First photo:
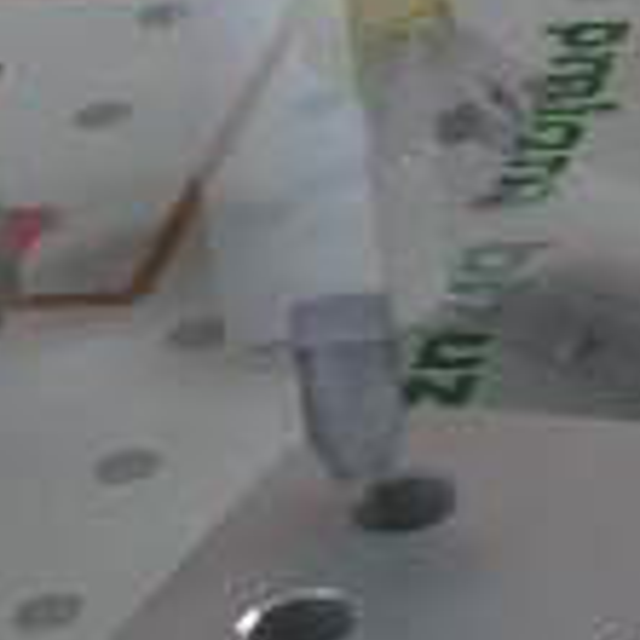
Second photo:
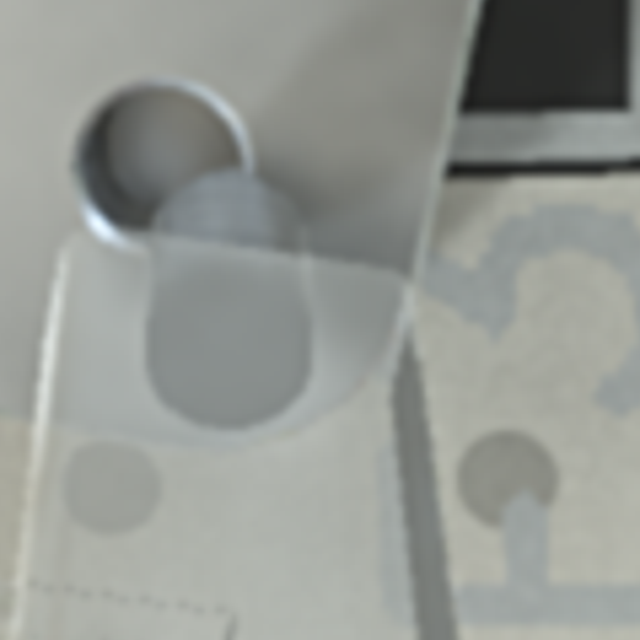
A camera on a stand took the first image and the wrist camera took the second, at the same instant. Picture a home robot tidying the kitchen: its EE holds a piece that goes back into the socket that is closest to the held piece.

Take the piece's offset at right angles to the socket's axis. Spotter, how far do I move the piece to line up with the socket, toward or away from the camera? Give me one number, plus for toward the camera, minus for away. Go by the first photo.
+3 mm
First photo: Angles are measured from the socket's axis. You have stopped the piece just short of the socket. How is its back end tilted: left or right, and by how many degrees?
Right, 4°
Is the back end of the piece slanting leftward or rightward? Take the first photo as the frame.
It slants rightward.
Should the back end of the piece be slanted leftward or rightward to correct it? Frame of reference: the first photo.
It should be slanted leftward.
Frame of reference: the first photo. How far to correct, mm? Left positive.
-3 mm
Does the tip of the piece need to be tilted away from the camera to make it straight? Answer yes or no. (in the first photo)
yes
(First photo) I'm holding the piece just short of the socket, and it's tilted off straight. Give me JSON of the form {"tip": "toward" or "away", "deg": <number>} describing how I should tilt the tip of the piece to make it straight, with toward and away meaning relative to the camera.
{"tip": "away", "deg": 23}
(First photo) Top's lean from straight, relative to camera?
23° away from the camera.
